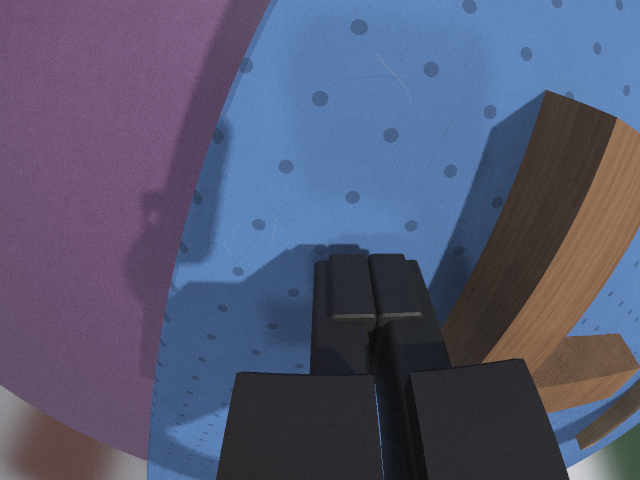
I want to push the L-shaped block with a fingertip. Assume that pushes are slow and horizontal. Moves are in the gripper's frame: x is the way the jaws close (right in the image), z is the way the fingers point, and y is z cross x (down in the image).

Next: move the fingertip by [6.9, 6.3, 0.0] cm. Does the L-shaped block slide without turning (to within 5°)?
No.

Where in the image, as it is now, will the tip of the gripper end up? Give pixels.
[501, 386]

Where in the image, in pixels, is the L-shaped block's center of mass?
[547, 344]

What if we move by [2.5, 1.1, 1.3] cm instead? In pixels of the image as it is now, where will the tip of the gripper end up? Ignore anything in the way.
[430, 288]

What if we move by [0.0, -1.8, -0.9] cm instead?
[374, 259]

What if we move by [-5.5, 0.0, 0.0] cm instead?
[170, 289]

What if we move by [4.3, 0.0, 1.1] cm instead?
[491, 264]
